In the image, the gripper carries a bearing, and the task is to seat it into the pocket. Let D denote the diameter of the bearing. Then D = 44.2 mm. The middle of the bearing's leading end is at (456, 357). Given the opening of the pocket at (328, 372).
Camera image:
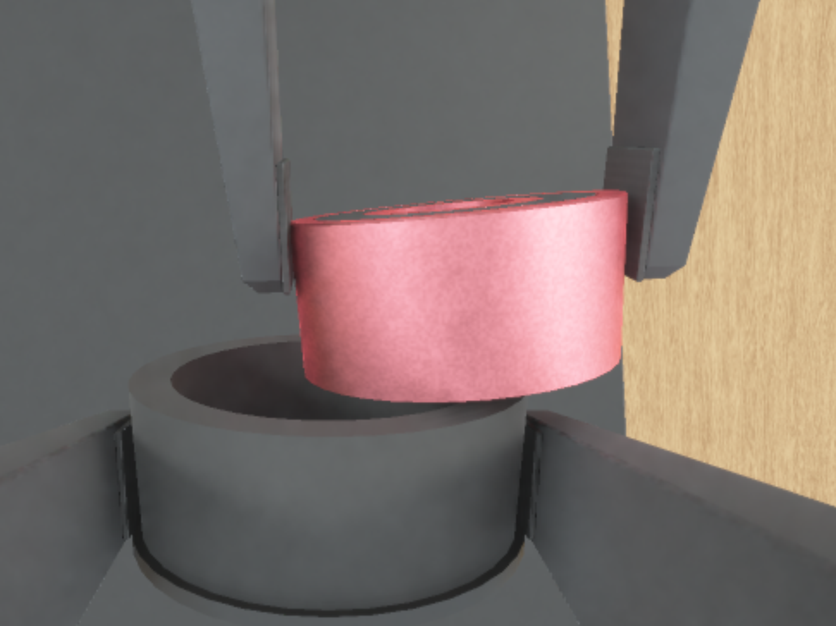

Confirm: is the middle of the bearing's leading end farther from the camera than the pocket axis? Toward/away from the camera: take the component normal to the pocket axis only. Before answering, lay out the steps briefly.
Leading end at (456, 357), pocket at (328, 372)
Gap along the axis ≈ 2.2 mm
Pushed straight in, it lands at (455, 372)
Its miss has a component of 3.2 px farther from the camera
Scale that way ≈ 1.7 px/mm
Offset = 3.2 / 1.7 = 1.9 mm
=> yes

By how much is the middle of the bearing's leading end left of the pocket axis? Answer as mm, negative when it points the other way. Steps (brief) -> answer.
Leading end at (456, 357), pocket at (328, 372)
Gap along the axis ≈ 2.2 mm
Pushed straight in, it lands at (455, 372)
Its miss has a component of 126.9 px right
Scale that way ≈ 6.9 px/mm
Offset = 126.9 / 6.9 = 18.4 mm
=> -18.4

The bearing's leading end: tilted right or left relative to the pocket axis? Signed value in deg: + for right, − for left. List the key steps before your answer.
Leading end at (456, 357)
20 mm back along its center line: (451, 213)
If it were straight, that would be at (465, 212)
The difference has a component of 13.8 px left
At about 7.47 px/mm, that's 13.8 / 7.47 = 1.8 mm
Its back end leans asin(1.8 / 20) = 5° that way, so its leading end points right
=> 5
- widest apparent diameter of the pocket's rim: 315 px
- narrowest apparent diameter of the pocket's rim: 80 px
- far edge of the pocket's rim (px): (340, 340)
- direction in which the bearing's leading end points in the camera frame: [0.09, 0.94, 0.33]
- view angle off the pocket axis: 76 degrees
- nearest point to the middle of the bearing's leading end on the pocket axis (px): (328, 357)
